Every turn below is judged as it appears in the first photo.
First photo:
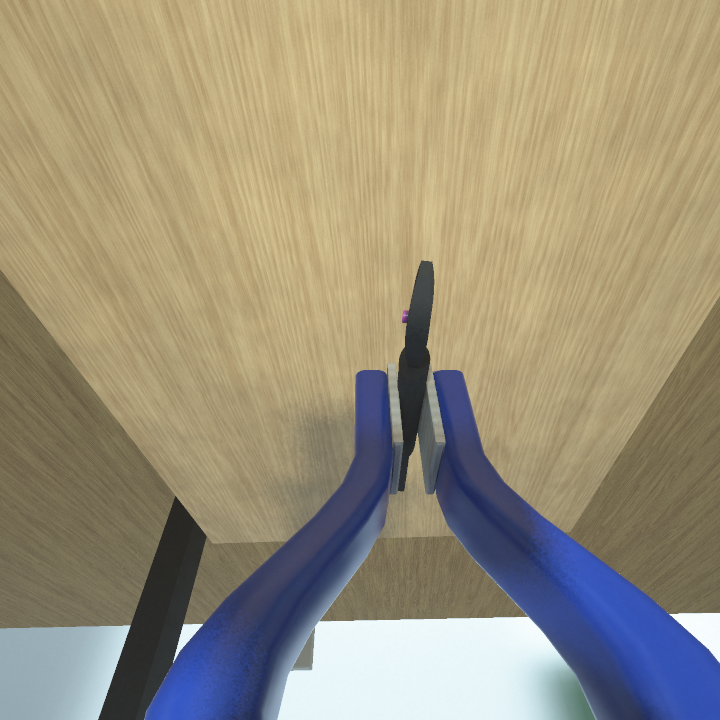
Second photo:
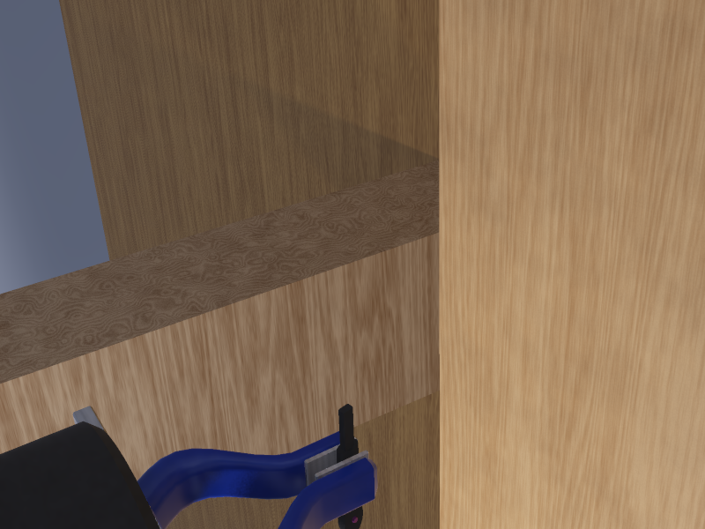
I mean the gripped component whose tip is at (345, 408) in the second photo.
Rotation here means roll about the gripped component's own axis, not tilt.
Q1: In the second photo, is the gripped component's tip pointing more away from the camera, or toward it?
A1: toward
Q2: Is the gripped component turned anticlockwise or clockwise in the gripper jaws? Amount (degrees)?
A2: clockwise, 12°
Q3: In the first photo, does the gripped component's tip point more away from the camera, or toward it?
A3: away
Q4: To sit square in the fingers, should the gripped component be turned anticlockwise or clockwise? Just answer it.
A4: anticlockwise
